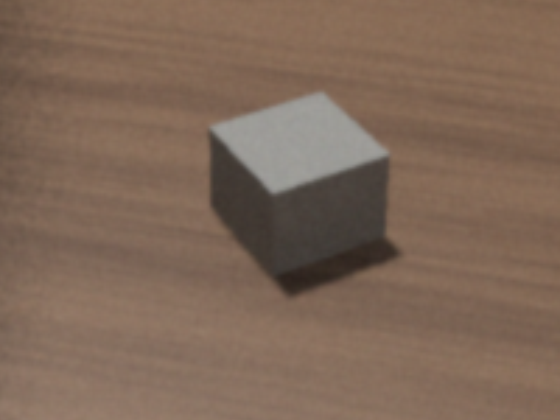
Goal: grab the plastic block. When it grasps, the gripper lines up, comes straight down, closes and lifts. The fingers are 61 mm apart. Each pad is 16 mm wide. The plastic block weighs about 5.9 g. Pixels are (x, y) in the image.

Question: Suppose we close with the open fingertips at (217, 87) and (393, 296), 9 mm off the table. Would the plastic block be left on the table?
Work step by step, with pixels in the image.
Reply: Way in: clear.
The fingers overlap it by 7 mm from their tips.
Width at the pads: 20 mm
Once gripped, the pads press on it head-on.
Weight: about 5.9 g
Center of mass: (297, 181), 1 mm horizontally from the middle of where it's gripped
The pads can hold that.
Answer: No
